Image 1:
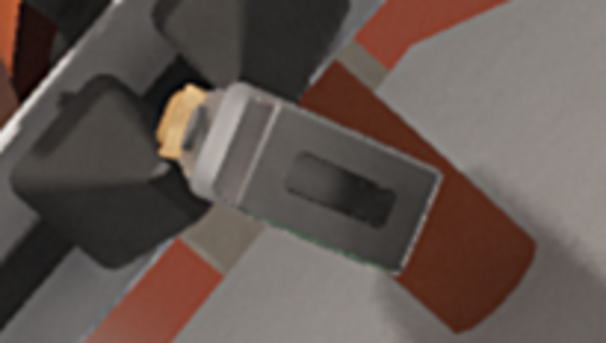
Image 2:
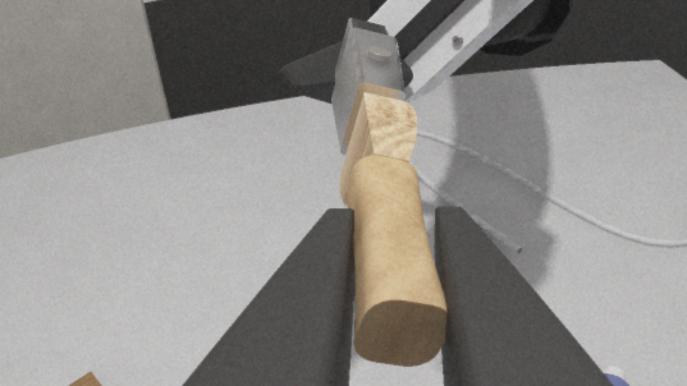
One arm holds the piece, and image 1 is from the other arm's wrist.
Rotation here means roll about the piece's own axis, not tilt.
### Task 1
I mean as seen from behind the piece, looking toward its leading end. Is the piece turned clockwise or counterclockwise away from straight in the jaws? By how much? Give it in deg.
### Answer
clockwise, 18 degrees

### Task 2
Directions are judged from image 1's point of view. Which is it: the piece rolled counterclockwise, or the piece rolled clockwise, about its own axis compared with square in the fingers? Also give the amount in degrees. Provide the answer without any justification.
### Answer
counterclockwise, 18 degrees
